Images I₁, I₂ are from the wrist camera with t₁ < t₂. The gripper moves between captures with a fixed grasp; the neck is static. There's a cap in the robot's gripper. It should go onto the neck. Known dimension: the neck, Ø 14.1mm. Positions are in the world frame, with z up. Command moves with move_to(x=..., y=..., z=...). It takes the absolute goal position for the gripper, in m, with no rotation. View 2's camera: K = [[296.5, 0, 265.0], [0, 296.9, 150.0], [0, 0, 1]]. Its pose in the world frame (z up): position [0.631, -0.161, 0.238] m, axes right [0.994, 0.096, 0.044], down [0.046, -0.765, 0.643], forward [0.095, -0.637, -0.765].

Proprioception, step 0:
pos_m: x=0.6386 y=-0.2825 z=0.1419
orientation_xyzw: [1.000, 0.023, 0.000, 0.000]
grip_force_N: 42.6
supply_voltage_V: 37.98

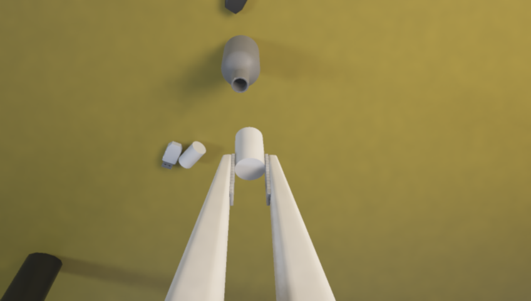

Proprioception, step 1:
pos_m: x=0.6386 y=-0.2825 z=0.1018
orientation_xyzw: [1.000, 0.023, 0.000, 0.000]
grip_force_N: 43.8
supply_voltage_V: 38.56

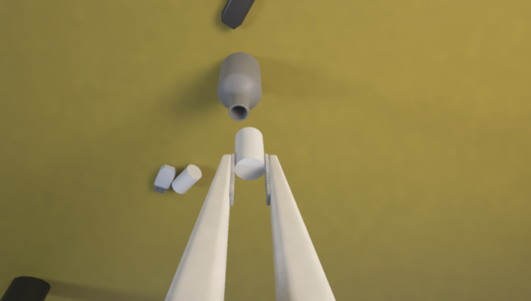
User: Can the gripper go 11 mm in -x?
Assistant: move_to(x=0.6276, y=-0.2825, z=0.1018)

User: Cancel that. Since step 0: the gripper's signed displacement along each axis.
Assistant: x=0.0000 y=0.0000 z=-0.0401
